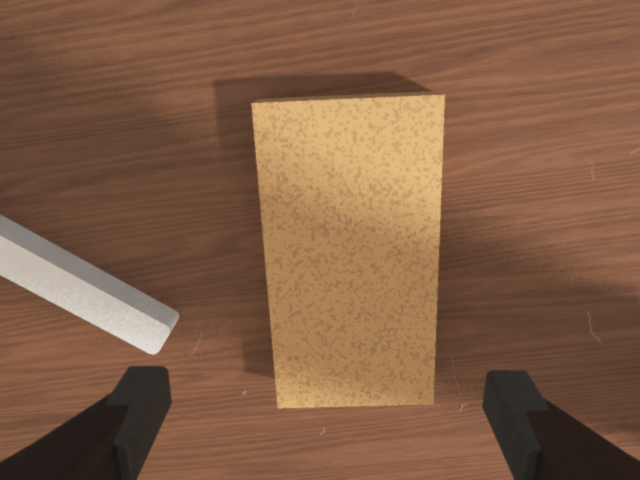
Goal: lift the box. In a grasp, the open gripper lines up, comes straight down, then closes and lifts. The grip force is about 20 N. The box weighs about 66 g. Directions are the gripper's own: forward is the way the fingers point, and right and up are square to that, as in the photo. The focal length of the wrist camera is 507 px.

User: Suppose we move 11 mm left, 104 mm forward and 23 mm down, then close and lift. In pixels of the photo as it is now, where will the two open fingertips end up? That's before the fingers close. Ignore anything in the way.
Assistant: (215, 295) and (393, 296)

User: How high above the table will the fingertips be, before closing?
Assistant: 9 mm

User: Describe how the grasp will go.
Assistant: A finger hits the box on the way in.
